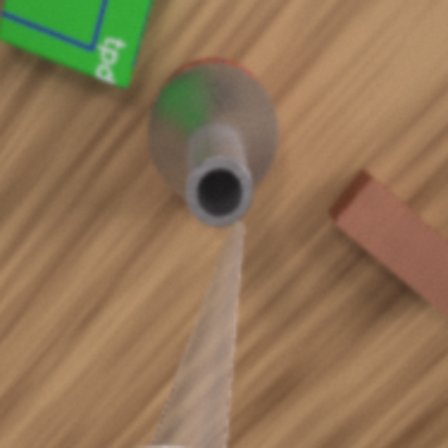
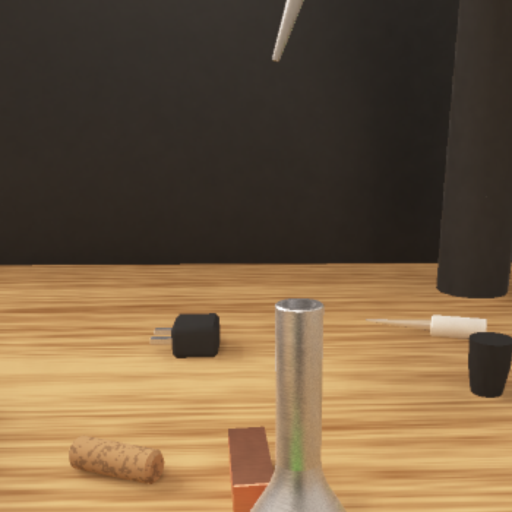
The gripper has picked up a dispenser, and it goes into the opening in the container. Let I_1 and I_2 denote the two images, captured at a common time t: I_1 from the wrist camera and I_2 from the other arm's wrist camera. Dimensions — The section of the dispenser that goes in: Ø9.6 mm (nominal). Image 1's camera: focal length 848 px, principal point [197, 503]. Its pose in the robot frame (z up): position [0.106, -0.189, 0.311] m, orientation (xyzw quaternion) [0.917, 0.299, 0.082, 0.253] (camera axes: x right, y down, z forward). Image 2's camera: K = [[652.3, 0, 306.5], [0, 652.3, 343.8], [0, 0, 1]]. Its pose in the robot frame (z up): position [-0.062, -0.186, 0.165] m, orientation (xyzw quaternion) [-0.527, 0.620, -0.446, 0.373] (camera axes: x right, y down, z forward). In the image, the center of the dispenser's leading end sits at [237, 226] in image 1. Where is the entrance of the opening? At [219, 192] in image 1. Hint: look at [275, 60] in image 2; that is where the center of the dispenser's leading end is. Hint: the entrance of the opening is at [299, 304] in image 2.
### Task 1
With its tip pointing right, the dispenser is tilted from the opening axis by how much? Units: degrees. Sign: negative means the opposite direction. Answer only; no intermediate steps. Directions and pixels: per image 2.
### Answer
-19

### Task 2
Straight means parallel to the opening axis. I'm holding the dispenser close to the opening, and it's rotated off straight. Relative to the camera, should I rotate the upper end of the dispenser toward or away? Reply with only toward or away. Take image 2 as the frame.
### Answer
toward

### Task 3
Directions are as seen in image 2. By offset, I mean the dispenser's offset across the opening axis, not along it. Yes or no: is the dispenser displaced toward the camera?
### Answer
Yes

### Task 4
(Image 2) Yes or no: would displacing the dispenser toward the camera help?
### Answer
No

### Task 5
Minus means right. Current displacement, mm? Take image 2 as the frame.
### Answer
7 mm
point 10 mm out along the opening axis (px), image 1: [220, 202]
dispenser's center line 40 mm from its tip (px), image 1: [197, 408]
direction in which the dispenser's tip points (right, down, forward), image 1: [0.15, -0.75, 0.64]
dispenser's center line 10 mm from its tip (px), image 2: [287, 23]
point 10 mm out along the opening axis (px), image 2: [299, 272]
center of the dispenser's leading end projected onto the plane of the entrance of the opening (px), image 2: [277, 308]
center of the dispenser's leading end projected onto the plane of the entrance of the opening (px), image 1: [225, 152]

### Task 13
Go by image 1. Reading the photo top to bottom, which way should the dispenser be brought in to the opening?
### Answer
Toward the bottom

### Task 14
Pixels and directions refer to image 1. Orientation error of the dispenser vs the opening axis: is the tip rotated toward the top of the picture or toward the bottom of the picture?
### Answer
up

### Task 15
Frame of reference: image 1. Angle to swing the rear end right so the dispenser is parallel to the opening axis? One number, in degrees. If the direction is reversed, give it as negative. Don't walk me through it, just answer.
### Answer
9

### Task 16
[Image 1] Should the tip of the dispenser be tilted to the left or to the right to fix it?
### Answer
The tip should be tilted to the left.

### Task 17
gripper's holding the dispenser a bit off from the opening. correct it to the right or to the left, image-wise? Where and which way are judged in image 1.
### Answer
to the left

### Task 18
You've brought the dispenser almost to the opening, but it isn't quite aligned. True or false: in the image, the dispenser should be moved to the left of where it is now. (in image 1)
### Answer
True
